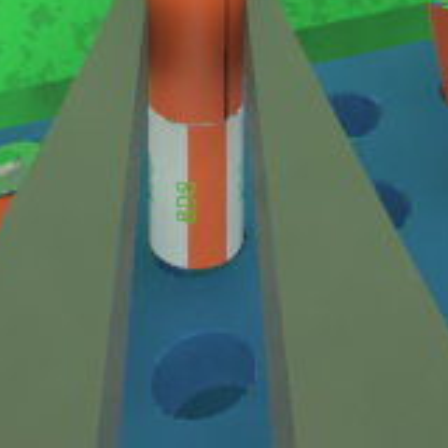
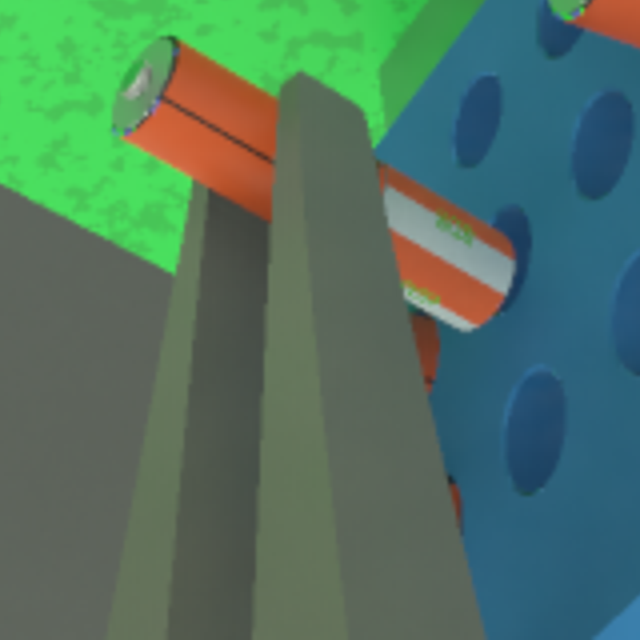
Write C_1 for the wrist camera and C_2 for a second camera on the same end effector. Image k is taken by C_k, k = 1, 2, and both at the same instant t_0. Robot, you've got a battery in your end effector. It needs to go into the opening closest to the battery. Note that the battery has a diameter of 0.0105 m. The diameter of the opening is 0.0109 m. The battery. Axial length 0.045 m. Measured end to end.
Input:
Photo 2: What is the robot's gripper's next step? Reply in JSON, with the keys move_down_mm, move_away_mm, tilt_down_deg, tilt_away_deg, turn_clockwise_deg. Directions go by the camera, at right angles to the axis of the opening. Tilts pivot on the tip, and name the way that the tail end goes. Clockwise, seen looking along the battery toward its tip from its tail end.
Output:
{"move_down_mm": -2.7, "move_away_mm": 2.7, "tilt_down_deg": 11, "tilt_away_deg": 8, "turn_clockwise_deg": 0}
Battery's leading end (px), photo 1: (195, 241)
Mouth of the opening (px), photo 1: (200, 241)
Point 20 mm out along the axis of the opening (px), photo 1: (160, 97)
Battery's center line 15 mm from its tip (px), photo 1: (195, 123)
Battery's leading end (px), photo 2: (481, 281)
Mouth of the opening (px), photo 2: (501, 259)
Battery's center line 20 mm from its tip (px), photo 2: (334, 195)
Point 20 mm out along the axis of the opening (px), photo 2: (334, 207)
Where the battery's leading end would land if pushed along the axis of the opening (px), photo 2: (507, 289)
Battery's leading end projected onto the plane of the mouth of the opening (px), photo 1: (202, 264)
